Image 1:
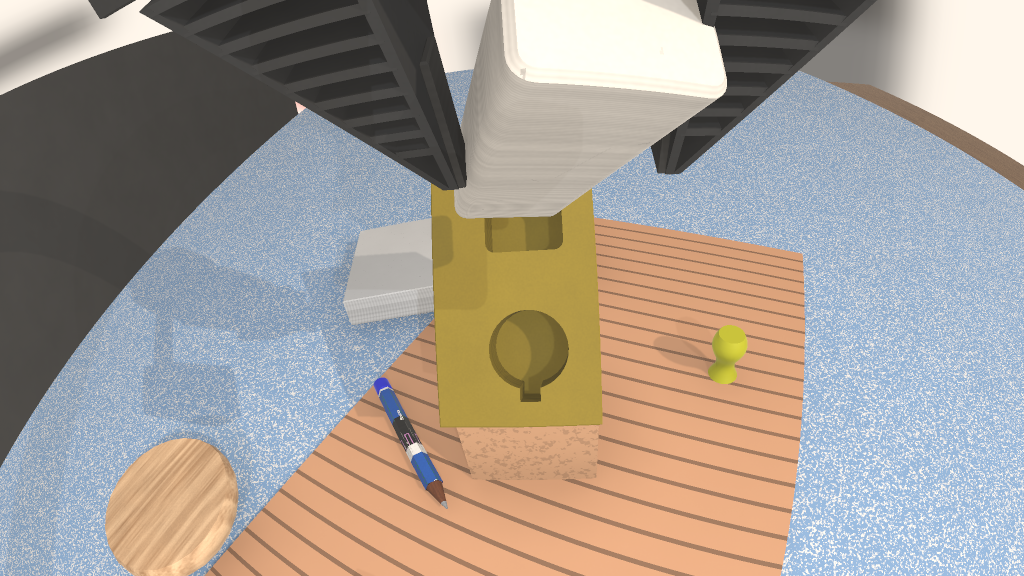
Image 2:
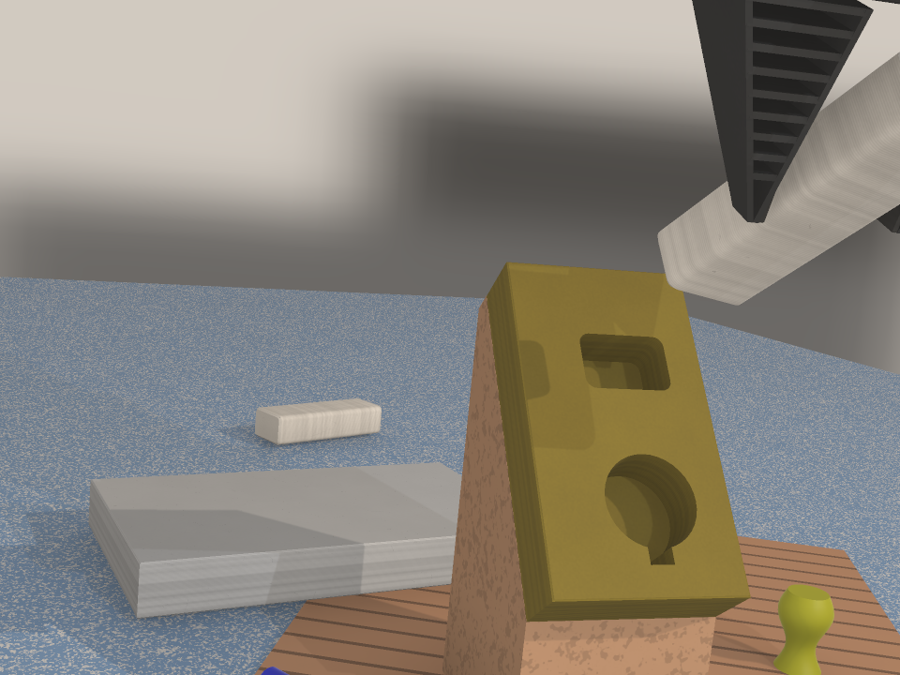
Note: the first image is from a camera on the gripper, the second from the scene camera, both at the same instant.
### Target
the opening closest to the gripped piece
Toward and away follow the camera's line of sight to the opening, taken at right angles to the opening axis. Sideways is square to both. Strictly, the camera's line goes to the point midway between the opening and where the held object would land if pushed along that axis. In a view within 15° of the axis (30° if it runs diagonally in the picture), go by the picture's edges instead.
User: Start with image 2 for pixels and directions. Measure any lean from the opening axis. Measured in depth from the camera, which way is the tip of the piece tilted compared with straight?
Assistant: Toward the camera

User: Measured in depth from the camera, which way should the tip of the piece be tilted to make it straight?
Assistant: Away from the camera
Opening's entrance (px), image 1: (523, 225)
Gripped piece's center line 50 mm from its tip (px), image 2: (849, 165)
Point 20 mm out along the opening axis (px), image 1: (517, 214)
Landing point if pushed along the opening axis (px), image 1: (523, 217)
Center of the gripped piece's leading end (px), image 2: (697, 270)

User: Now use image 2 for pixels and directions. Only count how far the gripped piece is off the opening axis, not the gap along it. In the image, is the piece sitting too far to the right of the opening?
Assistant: No

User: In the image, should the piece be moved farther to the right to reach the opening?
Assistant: Yes

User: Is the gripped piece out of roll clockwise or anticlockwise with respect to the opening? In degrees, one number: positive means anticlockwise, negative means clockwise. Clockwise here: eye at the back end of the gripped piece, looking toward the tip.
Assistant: 1

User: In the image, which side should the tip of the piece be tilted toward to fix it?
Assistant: Right

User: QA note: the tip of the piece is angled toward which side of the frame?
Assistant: Left

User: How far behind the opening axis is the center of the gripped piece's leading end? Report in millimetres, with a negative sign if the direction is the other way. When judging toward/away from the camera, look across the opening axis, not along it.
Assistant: 2.0

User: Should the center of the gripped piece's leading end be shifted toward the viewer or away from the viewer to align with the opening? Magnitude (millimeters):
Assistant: Toward, 2.0 mm
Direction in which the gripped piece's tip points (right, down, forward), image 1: [-0.18, 0.06, 0.98]
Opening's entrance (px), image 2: (625, 361)
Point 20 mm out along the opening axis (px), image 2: (653, 329)
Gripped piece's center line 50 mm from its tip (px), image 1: (559, 106)
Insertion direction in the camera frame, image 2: [-0.27, 0.48, 0.84]
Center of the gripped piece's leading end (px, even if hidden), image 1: (506, 184)
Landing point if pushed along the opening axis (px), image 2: (624, 353)

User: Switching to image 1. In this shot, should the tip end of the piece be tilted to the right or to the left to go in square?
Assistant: It should be tilted to the right.

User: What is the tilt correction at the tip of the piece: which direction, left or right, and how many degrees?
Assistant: Right, 17°
